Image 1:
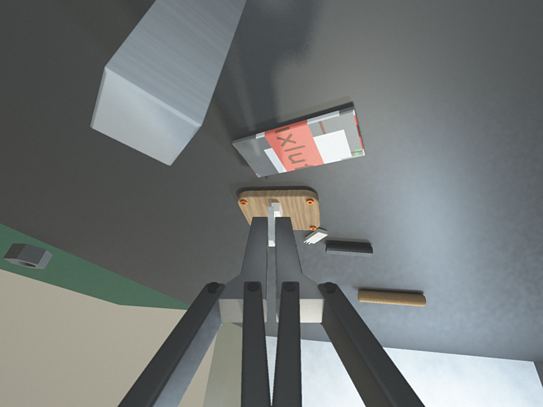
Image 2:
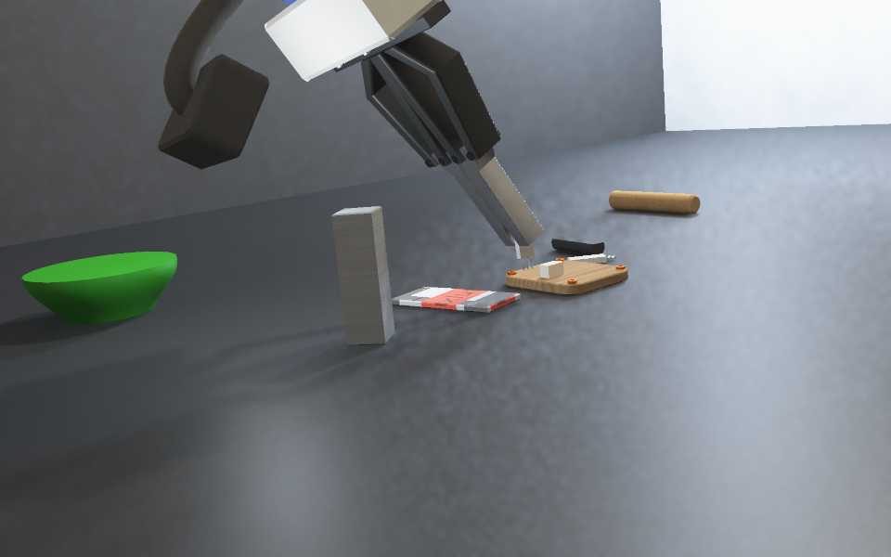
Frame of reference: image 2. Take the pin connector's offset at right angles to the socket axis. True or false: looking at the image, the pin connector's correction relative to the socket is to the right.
True
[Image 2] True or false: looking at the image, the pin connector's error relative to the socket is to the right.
False
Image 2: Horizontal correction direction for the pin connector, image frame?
right
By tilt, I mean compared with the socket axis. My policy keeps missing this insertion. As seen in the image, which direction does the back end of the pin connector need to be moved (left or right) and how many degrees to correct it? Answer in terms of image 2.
Right, 5 degrees
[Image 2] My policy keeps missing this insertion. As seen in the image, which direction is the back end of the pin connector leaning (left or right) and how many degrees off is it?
Left, 5 degrees
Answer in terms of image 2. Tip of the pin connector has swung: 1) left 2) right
2
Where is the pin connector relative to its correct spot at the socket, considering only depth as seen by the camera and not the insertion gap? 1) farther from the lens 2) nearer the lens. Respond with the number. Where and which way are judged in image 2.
2
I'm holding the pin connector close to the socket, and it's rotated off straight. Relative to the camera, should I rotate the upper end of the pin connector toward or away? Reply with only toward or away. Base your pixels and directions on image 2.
toward
